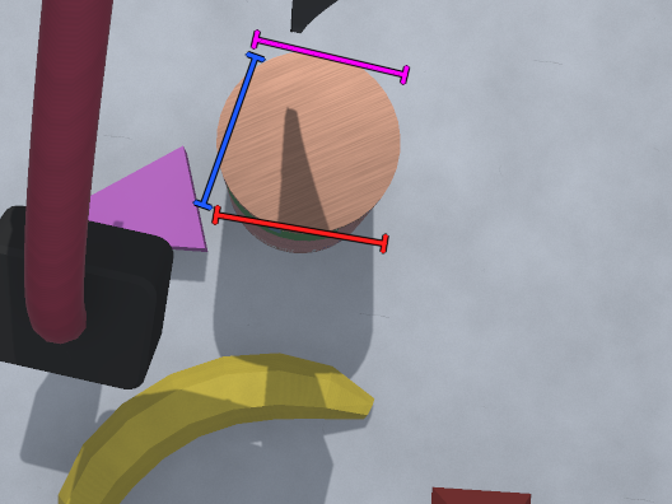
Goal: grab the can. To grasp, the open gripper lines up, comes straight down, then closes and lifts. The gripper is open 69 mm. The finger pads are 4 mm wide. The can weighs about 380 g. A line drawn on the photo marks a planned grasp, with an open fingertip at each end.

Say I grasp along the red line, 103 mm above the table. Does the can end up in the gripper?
No.
